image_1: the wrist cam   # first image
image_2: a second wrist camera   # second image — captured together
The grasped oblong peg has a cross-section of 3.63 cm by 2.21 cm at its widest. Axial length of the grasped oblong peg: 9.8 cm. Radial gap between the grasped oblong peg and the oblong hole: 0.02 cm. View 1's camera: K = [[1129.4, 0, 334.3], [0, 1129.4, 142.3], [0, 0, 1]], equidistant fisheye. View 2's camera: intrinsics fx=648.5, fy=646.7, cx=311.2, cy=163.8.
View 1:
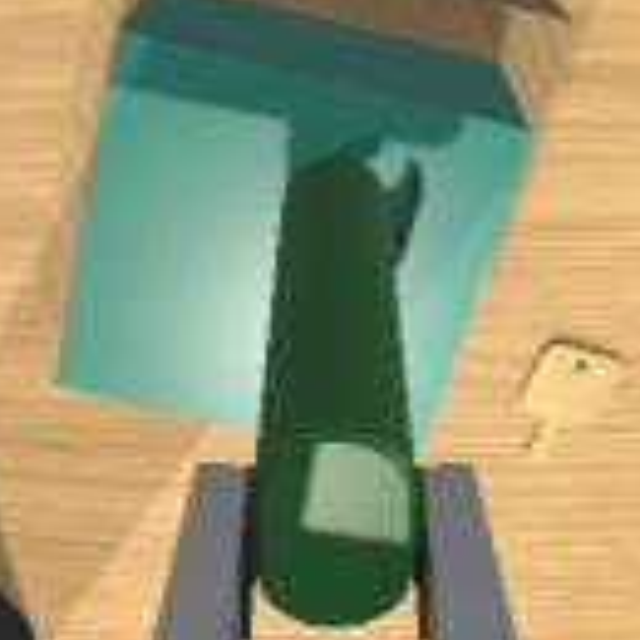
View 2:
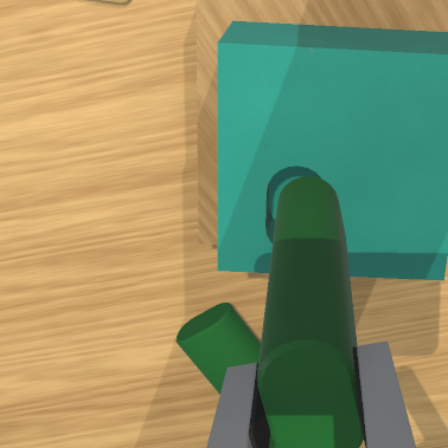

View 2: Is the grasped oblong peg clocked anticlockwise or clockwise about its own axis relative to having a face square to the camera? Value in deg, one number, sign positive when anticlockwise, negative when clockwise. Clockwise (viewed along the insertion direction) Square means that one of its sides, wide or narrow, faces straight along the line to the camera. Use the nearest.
11.2
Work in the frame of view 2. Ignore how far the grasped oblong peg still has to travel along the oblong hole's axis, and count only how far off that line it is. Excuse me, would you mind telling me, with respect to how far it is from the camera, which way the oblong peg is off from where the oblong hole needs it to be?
Too near the camera
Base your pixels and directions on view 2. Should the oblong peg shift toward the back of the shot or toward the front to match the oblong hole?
Toward the back
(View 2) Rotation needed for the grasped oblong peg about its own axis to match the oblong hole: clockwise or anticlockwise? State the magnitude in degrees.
14.4° clockwise
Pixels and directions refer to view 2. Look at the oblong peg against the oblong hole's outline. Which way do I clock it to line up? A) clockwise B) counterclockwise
A
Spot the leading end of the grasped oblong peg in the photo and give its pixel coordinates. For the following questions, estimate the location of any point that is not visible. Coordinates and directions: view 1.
x=334, y=233
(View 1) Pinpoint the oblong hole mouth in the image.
x=363, y=215
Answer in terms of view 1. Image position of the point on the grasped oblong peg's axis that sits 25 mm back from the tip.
x=334, y=289
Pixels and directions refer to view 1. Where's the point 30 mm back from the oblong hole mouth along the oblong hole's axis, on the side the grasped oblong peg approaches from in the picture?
x=366, y=278
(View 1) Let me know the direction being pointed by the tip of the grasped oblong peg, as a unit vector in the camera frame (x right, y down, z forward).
[0.00, -0.36, 0.93]
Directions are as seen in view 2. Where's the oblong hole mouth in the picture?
x=295, y=210
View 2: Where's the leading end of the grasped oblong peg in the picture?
x=312, y=220
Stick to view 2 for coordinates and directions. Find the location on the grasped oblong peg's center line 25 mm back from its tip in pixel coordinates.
x=312, y=253
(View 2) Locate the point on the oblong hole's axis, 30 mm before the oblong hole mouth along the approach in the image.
x=294, y=248
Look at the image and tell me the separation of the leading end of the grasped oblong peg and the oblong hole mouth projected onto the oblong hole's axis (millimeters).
10.1
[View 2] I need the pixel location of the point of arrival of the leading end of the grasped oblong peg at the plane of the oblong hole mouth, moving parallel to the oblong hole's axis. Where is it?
x=311, y=208
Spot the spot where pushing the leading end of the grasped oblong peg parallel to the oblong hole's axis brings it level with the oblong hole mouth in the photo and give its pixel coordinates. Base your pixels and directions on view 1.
x=335, y=213
